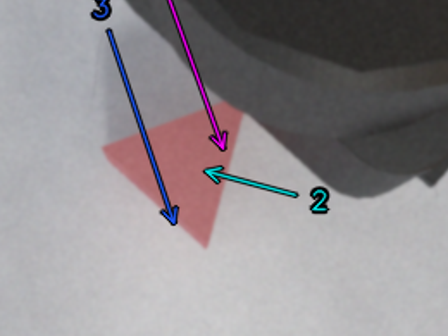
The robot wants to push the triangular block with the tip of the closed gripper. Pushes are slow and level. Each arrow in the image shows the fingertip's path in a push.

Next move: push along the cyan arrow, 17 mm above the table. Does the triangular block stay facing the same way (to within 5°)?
Yes
